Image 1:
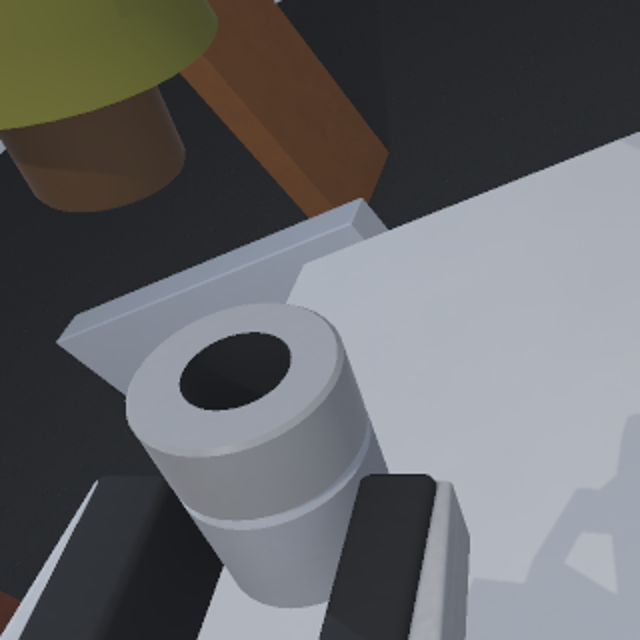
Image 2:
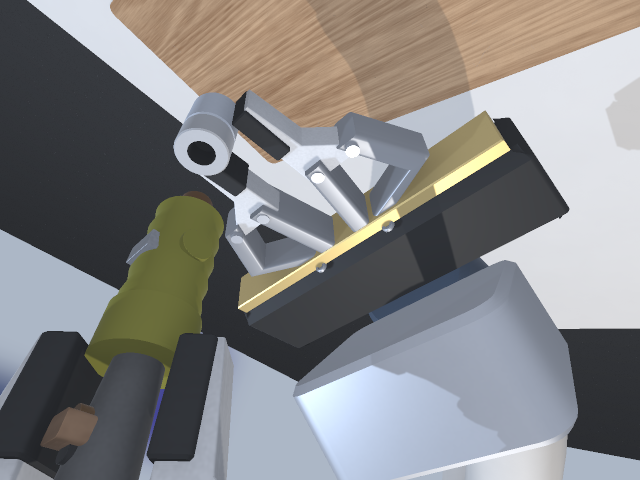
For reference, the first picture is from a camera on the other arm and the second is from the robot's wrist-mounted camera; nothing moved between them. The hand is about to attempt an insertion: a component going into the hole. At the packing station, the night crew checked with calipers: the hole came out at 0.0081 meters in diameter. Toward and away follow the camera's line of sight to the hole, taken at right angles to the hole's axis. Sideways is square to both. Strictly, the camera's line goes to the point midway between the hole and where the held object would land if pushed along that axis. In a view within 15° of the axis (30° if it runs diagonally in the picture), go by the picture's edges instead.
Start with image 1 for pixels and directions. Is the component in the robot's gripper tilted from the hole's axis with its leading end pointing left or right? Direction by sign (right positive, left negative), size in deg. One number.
0

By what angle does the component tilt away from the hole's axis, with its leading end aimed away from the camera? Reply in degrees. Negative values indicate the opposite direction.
0

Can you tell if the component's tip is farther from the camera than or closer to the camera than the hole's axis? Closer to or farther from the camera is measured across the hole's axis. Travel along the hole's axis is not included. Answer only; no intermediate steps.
closer

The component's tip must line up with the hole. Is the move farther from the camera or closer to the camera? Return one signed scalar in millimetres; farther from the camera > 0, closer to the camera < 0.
3.2
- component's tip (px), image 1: (113, 173)
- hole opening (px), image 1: (236, 369)
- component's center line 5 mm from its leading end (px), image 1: (72, 93)
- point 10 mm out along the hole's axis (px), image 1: (187, 271)
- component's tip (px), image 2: (197, 202)
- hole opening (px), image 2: (201, 153)
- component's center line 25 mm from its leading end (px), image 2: (170, 277)
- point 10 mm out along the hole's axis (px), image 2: (193, 173)
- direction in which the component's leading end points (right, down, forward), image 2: [0.01, -0.70, 0.72]
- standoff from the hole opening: 20.2 mm
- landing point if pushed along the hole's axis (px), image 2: (212, 158)
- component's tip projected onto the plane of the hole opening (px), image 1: (233, 402)

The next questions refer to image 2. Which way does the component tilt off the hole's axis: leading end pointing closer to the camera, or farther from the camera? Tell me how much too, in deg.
0 deg
